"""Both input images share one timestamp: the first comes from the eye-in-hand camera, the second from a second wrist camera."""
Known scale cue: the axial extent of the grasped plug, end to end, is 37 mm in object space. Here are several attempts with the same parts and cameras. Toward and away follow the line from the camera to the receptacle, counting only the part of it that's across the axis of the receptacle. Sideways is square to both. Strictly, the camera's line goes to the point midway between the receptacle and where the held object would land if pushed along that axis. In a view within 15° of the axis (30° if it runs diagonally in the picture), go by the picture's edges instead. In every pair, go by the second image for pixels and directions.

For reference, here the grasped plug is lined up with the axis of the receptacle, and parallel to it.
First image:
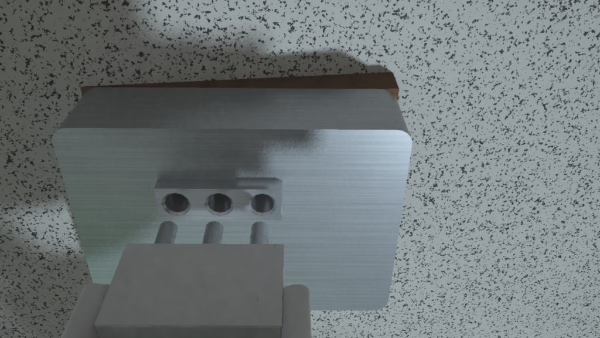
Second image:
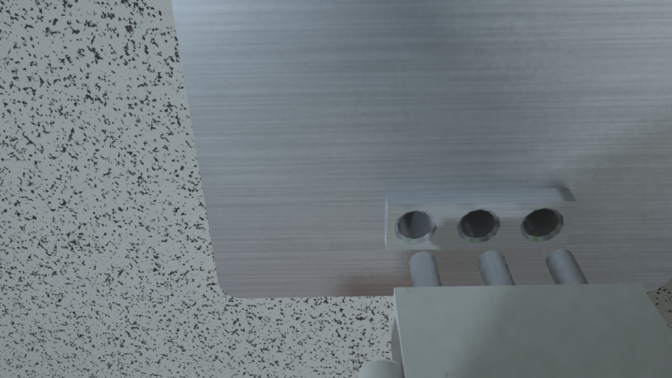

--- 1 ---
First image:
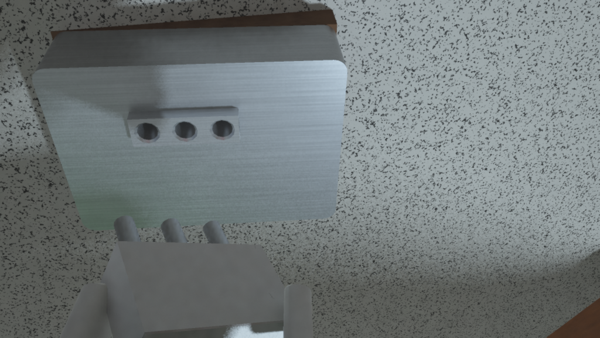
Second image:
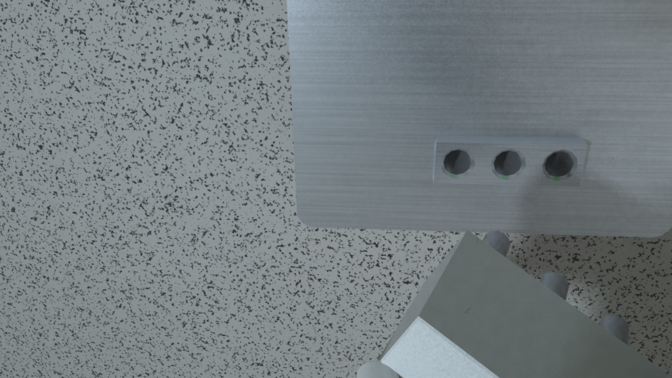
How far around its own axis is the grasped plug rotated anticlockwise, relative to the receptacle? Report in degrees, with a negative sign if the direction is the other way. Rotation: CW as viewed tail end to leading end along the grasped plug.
-28.3

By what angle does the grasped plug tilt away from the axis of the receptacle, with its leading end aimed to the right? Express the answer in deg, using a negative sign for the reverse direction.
18.1

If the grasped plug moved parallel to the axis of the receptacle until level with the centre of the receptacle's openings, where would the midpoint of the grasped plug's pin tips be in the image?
[507, 174]

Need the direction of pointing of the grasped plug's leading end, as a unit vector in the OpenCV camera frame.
[0.44, -0.38, 0.81]

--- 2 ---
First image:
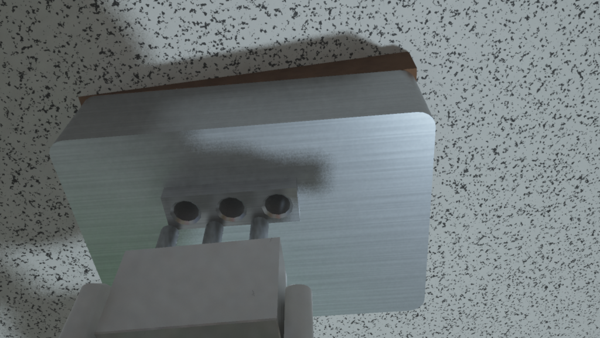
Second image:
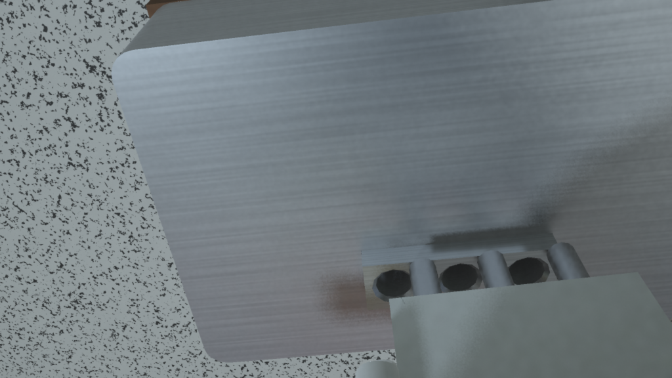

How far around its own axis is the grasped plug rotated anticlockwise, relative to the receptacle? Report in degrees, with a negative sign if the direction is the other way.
1.5

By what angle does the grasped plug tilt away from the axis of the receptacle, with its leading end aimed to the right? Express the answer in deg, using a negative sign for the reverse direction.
0.0

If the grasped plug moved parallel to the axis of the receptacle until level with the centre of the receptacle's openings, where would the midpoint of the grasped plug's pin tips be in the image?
[489, 257]

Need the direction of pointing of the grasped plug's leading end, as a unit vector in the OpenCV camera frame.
[0.00, -0.54, 0.84]

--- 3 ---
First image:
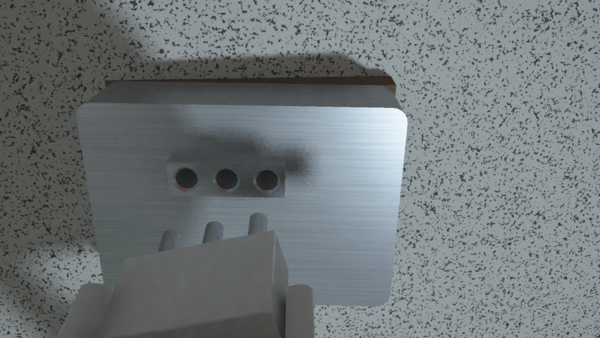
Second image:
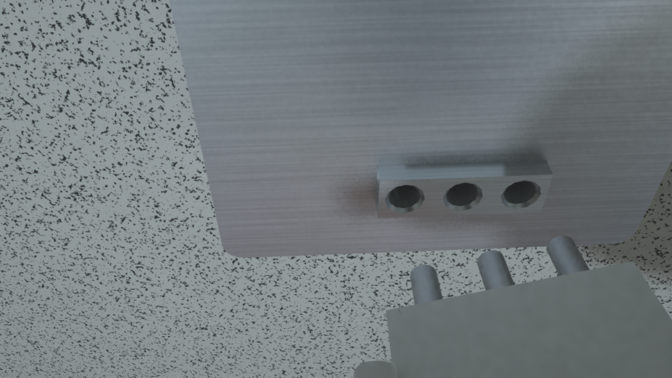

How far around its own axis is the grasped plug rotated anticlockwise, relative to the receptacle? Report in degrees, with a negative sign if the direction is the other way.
14.3

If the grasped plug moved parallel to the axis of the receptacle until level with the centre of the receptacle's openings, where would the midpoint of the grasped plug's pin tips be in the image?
[466, 181]

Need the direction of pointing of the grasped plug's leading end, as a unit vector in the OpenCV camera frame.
[0.00, -0.54, 0.84]
